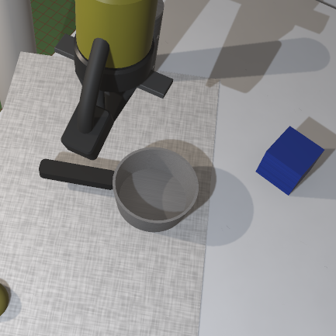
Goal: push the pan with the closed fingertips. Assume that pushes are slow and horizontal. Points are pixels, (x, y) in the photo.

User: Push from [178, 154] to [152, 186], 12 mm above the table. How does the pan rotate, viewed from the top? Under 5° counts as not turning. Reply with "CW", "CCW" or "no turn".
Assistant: no turn
